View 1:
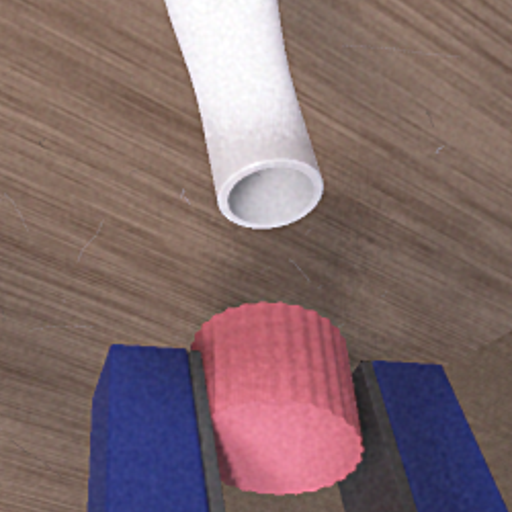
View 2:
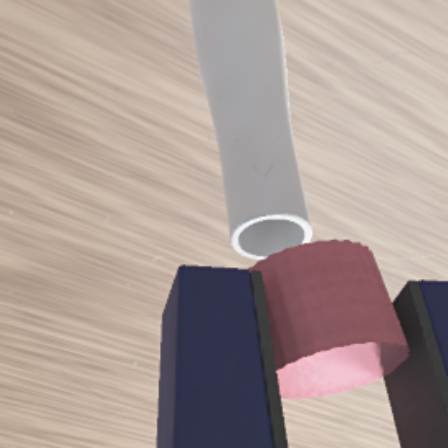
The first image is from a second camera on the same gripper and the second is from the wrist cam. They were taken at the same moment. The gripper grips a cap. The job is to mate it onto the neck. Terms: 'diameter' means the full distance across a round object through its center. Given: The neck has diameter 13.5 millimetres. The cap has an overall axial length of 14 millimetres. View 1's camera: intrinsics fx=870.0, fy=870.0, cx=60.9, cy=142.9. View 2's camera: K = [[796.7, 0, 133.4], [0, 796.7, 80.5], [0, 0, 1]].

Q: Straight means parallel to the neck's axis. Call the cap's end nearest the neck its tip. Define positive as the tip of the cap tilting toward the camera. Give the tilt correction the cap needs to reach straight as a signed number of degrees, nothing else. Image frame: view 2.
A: -8
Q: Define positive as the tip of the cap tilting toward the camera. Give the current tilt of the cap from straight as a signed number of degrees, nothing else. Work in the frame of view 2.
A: 8
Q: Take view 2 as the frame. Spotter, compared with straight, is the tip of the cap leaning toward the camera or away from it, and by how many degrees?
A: Toward the camera, 8°
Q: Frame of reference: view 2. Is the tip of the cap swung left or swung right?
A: It's swung left.
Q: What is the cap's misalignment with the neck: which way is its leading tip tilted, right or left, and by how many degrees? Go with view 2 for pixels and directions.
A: Left, 6 degrees
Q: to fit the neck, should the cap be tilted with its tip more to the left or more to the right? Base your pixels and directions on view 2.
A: right
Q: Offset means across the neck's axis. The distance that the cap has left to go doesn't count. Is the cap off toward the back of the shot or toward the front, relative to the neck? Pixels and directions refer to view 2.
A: Toward the front
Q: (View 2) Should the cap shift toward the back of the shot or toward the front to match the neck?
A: Toward the back
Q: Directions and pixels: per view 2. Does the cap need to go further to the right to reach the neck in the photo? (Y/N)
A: N
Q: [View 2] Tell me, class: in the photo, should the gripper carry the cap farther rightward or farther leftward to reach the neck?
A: It should carry it farther leftward.
